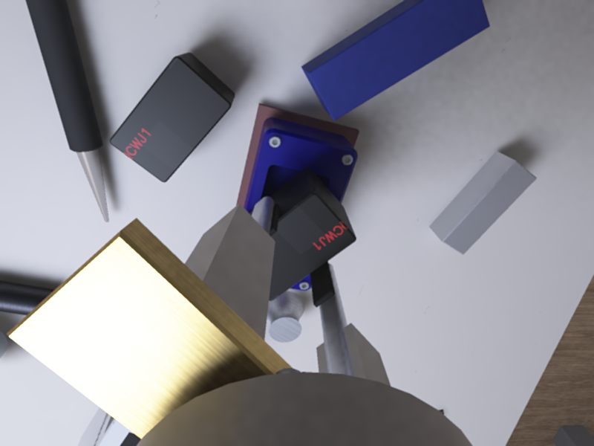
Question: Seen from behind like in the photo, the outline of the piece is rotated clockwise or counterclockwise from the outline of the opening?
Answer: clockwise
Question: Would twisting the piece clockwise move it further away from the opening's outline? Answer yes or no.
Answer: Yes
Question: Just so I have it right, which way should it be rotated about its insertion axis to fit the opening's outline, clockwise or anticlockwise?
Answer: Anticlockwise
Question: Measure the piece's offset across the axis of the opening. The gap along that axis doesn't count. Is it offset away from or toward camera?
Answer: Toward
